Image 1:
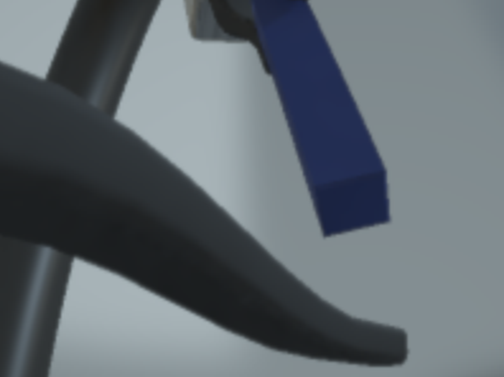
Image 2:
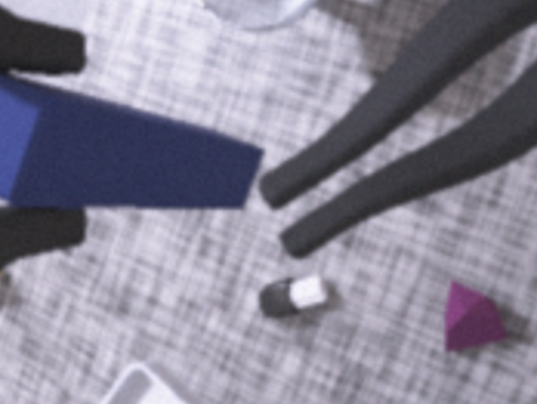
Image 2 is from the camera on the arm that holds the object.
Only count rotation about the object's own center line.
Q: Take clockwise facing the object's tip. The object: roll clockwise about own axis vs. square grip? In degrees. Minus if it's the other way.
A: -19.9
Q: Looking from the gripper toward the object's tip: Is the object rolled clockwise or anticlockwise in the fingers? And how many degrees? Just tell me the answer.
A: clockwise, 19.9°
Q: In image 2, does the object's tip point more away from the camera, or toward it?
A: away
